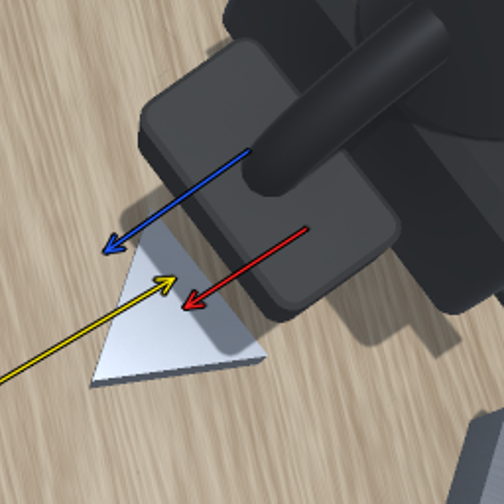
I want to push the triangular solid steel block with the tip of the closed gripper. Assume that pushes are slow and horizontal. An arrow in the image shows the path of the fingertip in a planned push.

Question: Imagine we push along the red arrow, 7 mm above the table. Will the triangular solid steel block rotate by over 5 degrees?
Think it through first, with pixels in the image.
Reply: The push goes from (306, 228) to (185, 307).
In the image, it goes mostly left.
The center of mass is at (167, 318).
The push's line passes through the center of mass.
Pushing left, through the center of mass, slides it with almost no turn.
Answer: No
